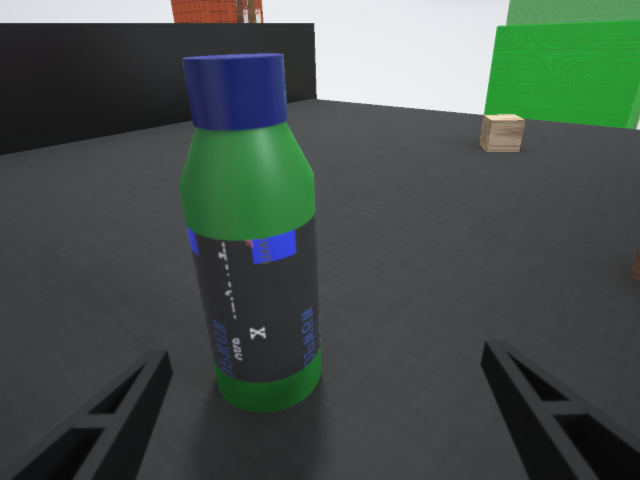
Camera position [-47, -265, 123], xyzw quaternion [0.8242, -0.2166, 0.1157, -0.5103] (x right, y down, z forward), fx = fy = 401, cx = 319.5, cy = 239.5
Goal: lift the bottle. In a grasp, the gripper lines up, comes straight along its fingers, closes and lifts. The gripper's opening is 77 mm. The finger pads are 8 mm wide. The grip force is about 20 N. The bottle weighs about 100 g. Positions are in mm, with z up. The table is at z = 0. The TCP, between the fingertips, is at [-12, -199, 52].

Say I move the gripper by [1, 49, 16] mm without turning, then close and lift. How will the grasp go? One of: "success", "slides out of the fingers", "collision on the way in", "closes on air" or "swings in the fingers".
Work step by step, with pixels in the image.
Open fingertips: [135, 229] and [371, 222]
Their height above the table: 68 mm
Way in: clear.
The fingers overlap it by 16 mm from their tips.
Width at the pads: 40 mm
Once gripped, the pads press on it about 15° from head-on.
Weight: about 100 g
Center of mass: [257, 260]
The pads can hold that.
Answer: success

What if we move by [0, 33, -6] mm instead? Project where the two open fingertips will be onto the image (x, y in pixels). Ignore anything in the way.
[155, 311] and [397, 304]

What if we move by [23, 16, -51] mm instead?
[257, 417] and [470, 410]

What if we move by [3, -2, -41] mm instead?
[209, 469] and [474, 462]

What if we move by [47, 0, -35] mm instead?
[334, 389] and [566, 382]

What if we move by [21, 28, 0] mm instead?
[220, 284] and [458, 276]

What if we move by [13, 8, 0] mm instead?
[214, 326] and [493, 317]
